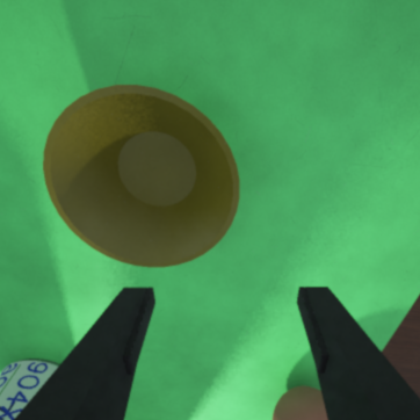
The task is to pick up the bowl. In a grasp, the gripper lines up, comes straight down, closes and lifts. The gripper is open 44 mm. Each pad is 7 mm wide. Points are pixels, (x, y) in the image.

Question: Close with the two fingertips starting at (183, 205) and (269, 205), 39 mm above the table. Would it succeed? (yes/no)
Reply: no
